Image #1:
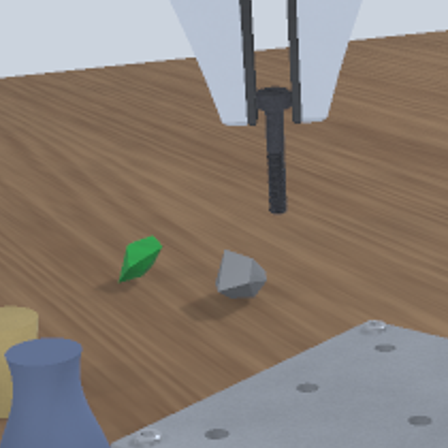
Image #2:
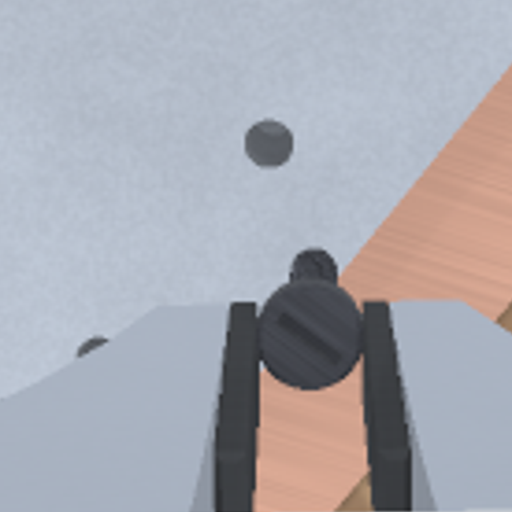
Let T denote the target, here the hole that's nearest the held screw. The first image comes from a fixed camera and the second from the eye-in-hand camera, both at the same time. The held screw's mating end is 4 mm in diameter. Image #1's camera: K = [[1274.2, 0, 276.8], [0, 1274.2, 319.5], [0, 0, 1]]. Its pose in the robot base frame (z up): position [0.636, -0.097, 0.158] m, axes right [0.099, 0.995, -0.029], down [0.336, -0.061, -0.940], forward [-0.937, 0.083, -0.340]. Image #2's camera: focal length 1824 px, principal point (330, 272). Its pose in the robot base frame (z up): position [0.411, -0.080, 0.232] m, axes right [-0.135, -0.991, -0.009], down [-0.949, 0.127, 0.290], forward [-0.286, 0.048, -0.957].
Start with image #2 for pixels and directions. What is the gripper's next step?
Swing the held screw's rear end 6.4 deg down in the image, pivoting on its tip. Move the held screw 5.5 mm left and 1.5 mm up in the image. Then push it straight in.
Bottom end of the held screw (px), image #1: (278, 211)
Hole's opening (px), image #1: (307, 387)
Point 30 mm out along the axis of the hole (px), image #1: (304, 262)
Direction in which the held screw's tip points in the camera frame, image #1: [0.04, 0.90, 0.44]
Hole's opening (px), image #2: (269, 144)
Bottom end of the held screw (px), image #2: (314, 270)
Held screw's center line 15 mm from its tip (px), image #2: (311, 305)
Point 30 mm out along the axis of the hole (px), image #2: (255, 217)
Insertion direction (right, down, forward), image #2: [0.01, -0.29, 0.96]
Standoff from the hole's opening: 41.2 mm
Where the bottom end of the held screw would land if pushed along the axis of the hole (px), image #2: (320, 158)
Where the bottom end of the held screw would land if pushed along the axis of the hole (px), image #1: (283, 385)
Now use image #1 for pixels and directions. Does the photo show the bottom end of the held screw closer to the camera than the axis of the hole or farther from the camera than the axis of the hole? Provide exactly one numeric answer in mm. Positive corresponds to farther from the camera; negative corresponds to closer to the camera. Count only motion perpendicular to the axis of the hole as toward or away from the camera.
1.7
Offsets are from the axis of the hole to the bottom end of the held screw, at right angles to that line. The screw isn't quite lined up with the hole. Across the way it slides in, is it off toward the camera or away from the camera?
away
